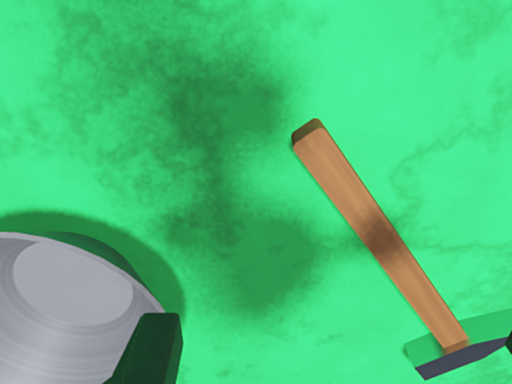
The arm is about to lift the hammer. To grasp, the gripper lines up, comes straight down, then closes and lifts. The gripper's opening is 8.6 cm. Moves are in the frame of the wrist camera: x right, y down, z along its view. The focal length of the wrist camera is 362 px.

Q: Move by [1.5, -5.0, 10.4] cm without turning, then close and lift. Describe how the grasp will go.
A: It swings in the fingers, since they grip too far from its center of mass.

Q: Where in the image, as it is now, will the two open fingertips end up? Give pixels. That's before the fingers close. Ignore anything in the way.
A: [248, 166] and [404, 167]

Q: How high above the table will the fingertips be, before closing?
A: 1.0 cm

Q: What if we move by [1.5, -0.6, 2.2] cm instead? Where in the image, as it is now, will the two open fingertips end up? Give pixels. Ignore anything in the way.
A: [243, 283] and [509, 283]

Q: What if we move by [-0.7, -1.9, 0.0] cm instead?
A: [153, 257] and [482, 258]

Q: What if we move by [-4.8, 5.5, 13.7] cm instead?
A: [151, 334] and [285, 334]
